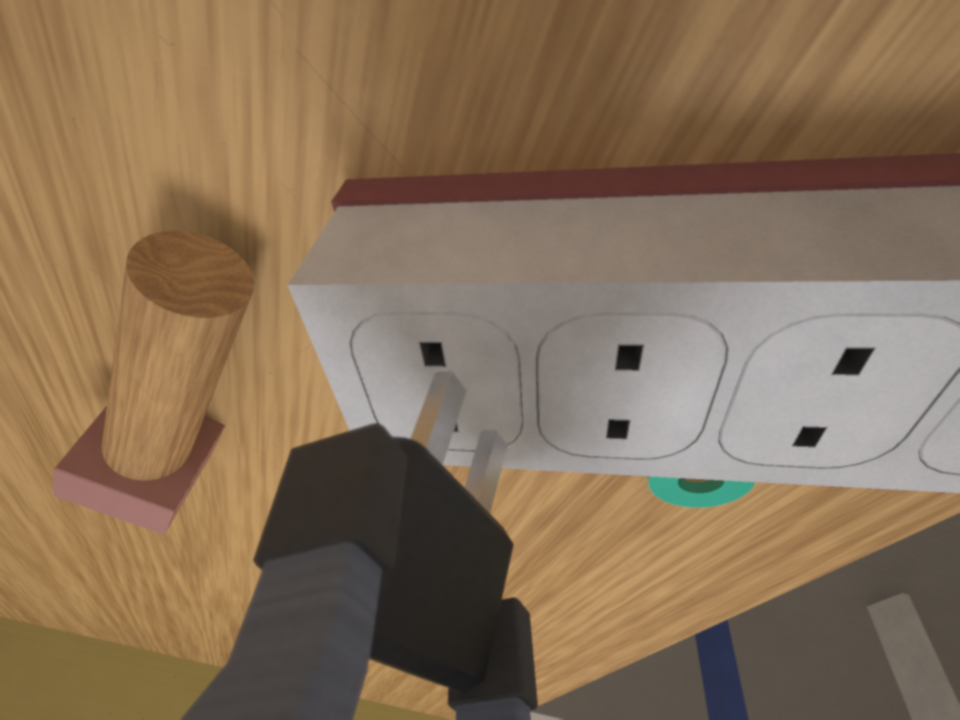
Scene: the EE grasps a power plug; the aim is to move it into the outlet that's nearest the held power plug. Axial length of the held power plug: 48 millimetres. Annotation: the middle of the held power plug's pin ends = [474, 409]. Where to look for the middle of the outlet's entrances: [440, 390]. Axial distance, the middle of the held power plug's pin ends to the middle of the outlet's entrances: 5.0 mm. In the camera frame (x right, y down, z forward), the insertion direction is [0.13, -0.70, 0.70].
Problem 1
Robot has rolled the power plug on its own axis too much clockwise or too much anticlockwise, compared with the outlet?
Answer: anticlockwise

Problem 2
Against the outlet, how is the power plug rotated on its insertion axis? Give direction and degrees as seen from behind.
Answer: Anticlockwise 17.4°

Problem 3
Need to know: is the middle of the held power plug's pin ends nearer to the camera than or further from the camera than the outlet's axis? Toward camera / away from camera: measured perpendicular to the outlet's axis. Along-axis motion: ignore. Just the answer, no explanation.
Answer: nearer

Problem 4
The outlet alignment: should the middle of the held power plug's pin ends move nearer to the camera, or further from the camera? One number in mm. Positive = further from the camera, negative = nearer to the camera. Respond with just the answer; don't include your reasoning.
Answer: 1.9

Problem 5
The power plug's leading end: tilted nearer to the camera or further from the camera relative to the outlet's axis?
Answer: nearer

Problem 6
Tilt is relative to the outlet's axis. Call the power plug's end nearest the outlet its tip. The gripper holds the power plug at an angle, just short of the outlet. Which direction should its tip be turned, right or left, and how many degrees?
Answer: Left, 6.4 degrees

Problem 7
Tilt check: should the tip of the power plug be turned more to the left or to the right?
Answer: left

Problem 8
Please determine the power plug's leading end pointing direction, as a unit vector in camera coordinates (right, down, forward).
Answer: [0.27, -0.80, 0.54]

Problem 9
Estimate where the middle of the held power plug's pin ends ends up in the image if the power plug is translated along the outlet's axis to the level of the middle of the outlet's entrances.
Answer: [477, 392]
